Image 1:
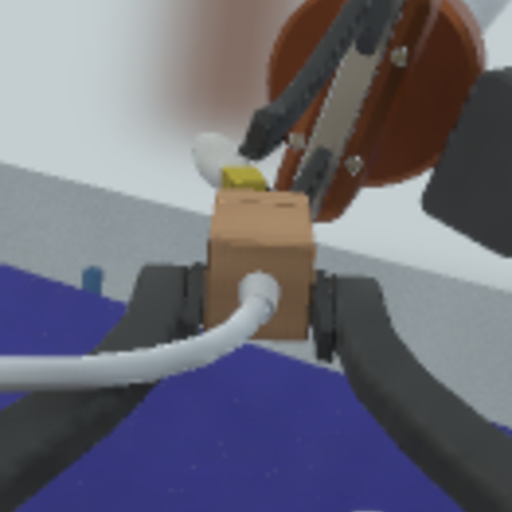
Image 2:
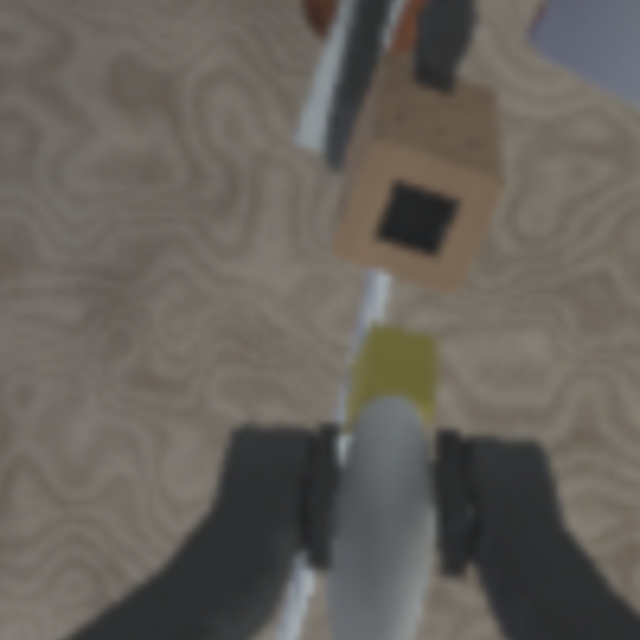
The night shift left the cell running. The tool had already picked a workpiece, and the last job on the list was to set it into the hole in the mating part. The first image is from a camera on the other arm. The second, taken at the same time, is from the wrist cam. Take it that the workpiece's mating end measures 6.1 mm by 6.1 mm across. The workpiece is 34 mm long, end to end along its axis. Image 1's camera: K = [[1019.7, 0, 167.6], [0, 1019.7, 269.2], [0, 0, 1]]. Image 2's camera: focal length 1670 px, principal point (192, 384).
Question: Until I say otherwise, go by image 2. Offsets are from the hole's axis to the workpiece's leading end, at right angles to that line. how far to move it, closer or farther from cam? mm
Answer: closer, 1 mm
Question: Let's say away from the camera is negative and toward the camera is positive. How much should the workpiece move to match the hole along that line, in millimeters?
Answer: +1 mm
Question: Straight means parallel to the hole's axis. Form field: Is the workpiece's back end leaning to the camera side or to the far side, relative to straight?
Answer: The back end leans 16° to the far side.
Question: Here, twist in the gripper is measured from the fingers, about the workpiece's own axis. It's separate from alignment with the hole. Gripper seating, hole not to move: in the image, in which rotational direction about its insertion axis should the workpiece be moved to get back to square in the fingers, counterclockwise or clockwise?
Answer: Counterclockwise
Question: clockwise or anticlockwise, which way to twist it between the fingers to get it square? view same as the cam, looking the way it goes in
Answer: anticlockwise
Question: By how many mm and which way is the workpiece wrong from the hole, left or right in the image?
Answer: 1 mm left
